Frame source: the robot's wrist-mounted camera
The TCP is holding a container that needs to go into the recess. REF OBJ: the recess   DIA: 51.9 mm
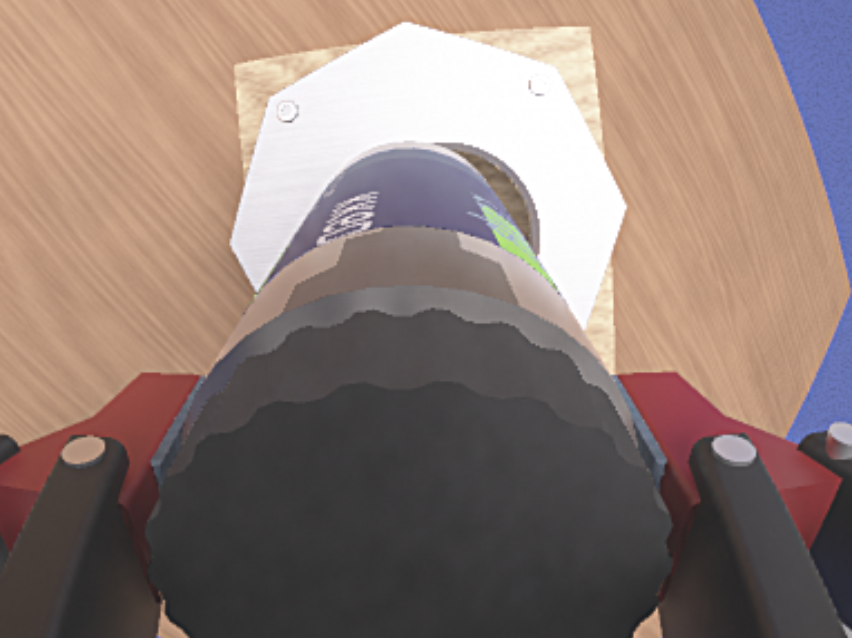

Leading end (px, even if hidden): (408, 232)
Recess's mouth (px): (445, 237)
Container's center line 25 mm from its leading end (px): (408, 262)
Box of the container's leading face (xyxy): [323, 147, 493, 310]
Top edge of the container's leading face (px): (408, 147)
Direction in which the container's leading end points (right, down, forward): [-0.01, -0.37, 0.93]
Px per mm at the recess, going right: 3.4
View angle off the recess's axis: 5°
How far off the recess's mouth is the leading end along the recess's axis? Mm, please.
Can't tell exactly when looking along the axis: about 11 to 29 mm. A look from the side would help.
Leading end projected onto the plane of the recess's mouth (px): (411, 228)
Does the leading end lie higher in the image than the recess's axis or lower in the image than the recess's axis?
Higher
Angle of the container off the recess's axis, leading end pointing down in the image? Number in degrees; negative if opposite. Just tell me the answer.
-11
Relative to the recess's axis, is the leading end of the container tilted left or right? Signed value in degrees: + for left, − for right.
3
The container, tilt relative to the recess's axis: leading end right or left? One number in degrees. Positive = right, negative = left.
-3
